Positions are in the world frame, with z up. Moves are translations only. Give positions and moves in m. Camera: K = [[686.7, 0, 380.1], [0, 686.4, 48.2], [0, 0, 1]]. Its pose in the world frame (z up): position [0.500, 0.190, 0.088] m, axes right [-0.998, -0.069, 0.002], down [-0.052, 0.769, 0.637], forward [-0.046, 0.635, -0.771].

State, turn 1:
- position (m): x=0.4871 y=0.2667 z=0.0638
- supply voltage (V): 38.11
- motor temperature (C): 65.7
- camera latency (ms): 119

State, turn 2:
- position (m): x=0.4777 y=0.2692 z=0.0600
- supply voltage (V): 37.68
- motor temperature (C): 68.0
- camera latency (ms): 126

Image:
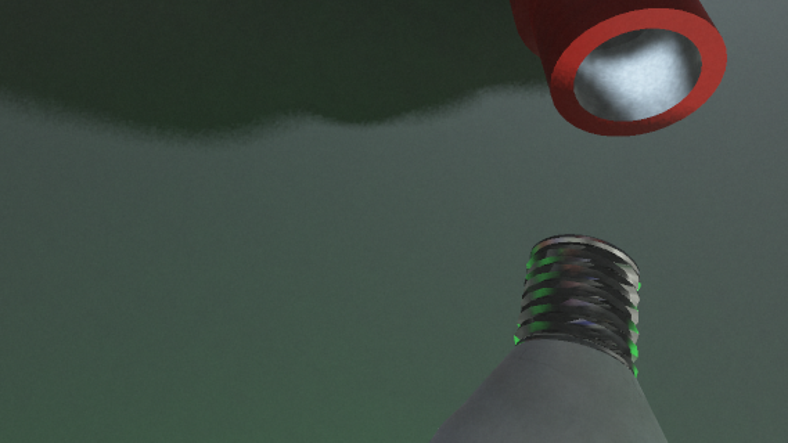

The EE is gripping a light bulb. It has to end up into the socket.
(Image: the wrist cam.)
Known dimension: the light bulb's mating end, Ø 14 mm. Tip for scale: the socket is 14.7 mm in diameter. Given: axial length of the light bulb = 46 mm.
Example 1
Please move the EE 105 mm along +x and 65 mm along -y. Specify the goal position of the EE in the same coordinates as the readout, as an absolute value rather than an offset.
x=0.5827 y=0.2042 z=0.0600
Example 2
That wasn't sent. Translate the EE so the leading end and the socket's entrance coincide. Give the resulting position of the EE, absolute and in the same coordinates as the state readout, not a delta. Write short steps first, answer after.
Now at x=0.4777 y=0.2692 z=0.0600
Move by x=-0.0027 y=-0.0231 z=-0.0101
x: 0.4777 - 0.0027 = 0.4750
y: 0.2692 - 0.0231 = 0.2461
z: 0.0600 - 0.0101 = 0.0499
Final answer: x=0.4750 y=0.2461 z=0.0499
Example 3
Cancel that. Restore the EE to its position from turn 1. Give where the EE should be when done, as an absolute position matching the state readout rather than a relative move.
x=0.4871 y=0.2667 z=0.0638
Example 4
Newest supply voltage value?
37.68 V
